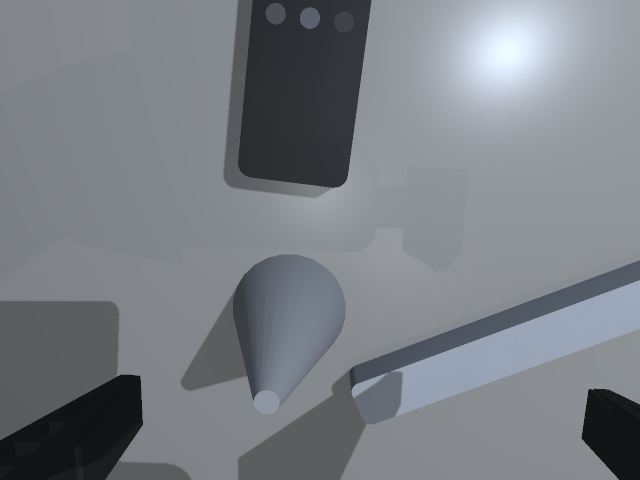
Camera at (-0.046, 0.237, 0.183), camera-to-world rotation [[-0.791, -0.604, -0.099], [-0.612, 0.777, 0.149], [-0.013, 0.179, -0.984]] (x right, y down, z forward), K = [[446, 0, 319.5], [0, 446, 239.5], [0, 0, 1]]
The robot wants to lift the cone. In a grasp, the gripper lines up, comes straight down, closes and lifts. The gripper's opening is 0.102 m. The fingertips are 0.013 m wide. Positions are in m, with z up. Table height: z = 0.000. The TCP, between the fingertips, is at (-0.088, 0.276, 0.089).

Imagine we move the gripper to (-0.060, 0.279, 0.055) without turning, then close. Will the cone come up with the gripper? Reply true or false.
false
